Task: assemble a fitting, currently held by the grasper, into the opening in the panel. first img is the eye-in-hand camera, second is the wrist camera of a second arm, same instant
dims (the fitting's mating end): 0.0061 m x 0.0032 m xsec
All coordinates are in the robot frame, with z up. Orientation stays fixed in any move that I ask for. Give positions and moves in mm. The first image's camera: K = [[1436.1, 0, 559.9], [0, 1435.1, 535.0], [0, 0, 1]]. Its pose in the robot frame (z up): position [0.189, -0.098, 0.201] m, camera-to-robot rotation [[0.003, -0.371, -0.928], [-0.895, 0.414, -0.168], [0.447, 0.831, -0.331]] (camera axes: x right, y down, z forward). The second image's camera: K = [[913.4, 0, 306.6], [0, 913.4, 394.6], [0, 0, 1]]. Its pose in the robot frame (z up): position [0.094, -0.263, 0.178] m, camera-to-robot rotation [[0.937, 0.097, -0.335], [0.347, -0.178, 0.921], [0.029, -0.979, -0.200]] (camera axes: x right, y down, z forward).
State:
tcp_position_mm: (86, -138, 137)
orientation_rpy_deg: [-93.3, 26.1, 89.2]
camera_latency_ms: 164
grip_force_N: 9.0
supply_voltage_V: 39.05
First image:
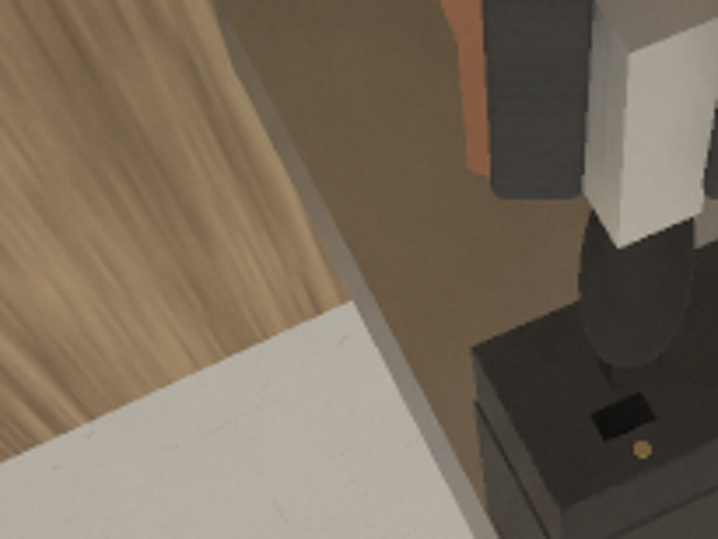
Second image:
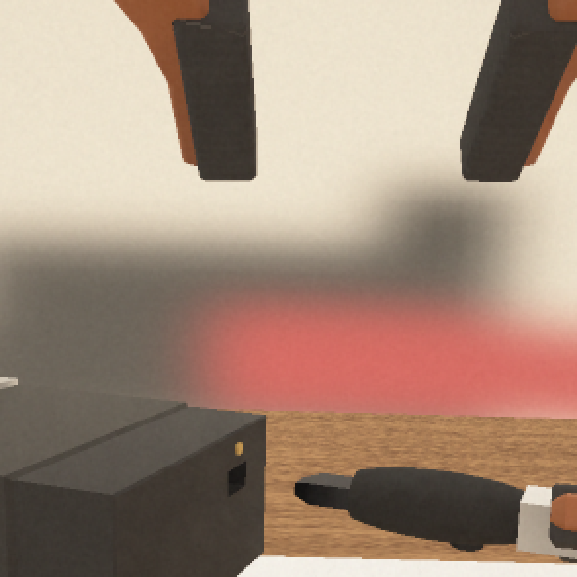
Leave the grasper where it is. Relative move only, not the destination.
(0, 0, 0)
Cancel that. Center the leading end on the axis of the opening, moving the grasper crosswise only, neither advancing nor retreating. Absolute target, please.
(86, -138, 137)
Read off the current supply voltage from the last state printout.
39.05 V
